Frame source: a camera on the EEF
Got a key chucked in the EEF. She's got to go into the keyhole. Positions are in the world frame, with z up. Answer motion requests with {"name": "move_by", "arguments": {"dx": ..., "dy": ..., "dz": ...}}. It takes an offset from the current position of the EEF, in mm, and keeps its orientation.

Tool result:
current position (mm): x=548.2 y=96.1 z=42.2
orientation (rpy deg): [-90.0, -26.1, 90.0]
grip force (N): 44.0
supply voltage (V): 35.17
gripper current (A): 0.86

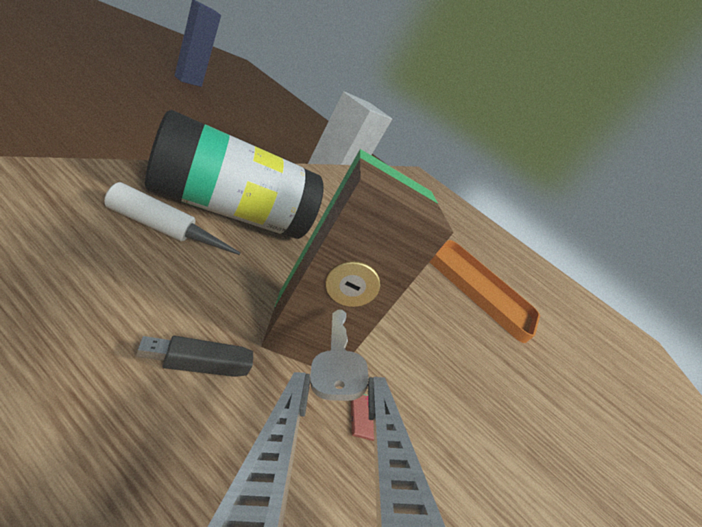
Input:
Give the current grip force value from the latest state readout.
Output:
44.0 N
